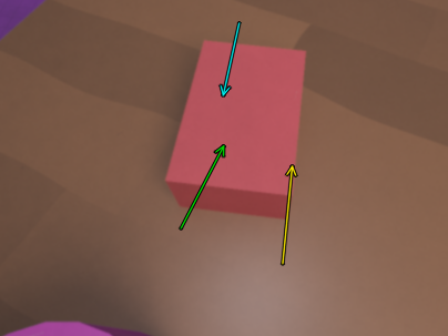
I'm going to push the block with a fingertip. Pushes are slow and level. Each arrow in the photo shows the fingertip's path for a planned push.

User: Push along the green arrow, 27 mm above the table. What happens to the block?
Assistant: It slides along with almost no turn.
